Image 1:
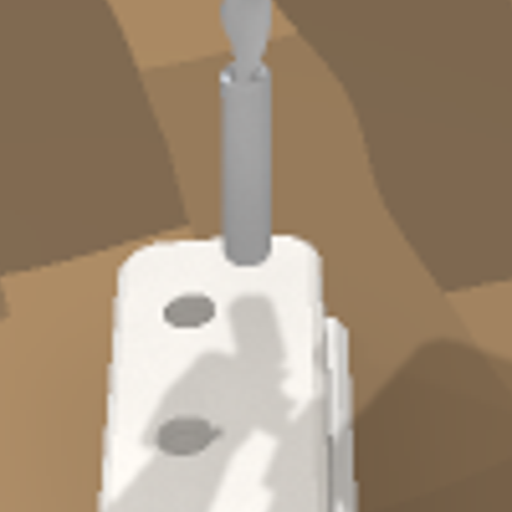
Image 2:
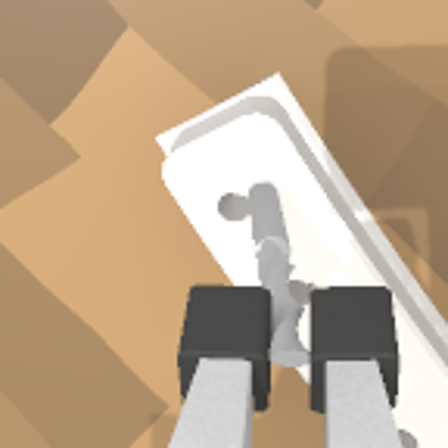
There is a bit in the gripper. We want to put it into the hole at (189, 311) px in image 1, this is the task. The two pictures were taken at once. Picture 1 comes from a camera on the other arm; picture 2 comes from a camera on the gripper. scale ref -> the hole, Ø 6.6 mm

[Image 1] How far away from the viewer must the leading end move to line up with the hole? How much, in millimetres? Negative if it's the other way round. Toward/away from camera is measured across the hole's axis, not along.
-1
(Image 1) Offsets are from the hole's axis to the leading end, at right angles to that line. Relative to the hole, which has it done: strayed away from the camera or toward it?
away
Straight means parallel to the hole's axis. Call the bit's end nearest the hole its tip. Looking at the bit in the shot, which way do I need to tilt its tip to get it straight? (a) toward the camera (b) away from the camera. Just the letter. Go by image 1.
a
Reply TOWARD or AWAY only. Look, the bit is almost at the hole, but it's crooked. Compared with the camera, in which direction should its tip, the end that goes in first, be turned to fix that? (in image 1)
TOWARD
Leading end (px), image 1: [247, 254]
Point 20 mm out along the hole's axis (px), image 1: [170, 180]
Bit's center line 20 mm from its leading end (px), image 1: [246, 124]
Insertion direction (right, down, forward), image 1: [0.10, 0.77, 0.64]
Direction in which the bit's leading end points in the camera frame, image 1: [0.01, 0.73, 0.68]
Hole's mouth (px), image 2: [234, 207]
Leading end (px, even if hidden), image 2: [262, 194]
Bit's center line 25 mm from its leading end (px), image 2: [271, 247]
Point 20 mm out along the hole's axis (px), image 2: [225, 248]
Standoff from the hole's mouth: 7 mm
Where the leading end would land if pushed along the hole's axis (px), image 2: [264, 182]
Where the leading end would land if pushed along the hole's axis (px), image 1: [252, 296]
